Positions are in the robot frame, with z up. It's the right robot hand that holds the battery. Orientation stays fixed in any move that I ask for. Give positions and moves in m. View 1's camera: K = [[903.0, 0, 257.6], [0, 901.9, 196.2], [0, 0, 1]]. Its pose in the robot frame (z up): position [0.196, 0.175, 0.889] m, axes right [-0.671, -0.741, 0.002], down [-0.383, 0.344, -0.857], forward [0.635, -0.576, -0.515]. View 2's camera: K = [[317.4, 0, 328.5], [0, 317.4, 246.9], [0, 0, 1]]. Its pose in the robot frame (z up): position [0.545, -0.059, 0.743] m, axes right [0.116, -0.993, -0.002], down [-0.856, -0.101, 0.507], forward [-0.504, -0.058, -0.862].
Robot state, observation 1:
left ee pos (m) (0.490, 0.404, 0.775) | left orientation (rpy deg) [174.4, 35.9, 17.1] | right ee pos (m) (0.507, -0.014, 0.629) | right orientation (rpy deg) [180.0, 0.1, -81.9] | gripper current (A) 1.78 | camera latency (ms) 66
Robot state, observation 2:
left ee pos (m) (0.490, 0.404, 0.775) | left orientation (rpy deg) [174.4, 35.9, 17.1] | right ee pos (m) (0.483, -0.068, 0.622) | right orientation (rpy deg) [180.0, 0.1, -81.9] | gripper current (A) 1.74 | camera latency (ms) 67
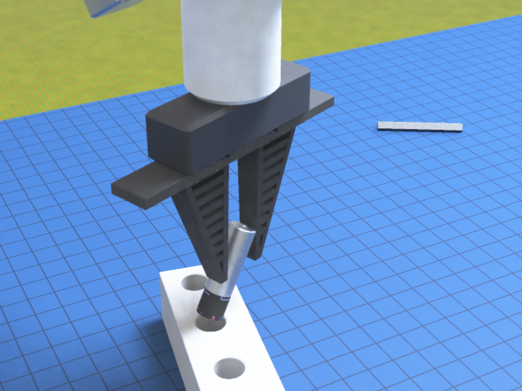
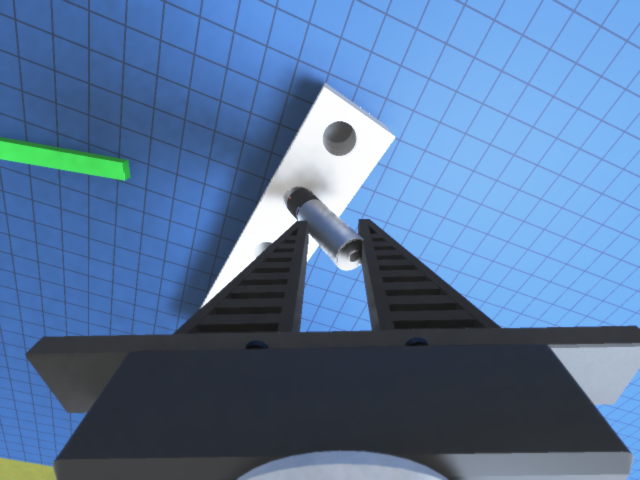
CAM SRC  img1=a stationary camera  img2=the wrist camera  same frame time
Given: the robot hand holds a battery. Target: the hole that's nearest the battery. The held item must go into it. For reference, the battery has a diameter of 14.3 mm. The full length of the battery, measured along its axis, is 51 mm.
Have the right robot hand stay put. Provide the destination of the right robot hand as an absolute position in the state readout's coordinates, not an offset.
(0.483, -0.068, 0.622)
